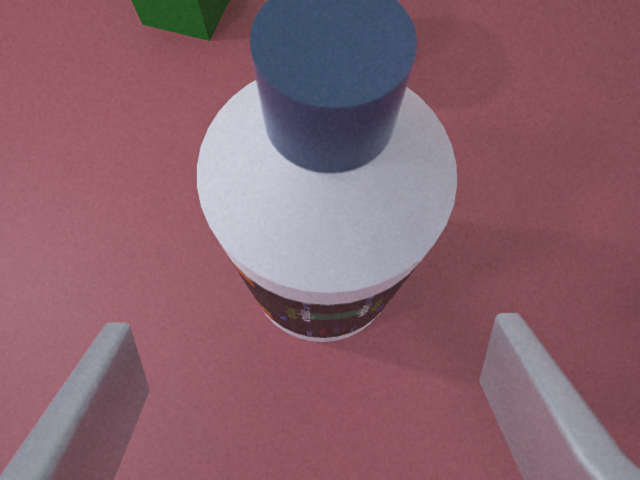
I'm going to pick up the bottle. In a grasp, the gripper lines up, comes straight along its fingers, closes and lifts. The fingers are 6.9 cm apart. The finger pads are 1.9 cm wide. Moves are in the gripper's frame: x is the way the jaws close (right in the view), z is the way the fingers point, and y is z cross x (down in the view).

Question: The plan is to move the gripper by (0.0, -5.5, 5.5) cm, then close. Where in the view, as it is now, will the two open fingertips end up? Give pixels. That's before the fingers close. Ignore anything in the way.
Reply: (166, 29) and (448, 26)

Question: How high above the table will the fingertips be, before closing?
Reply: 11.6 cm

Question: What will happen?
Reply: It's held firmly, and lifts cleanly.
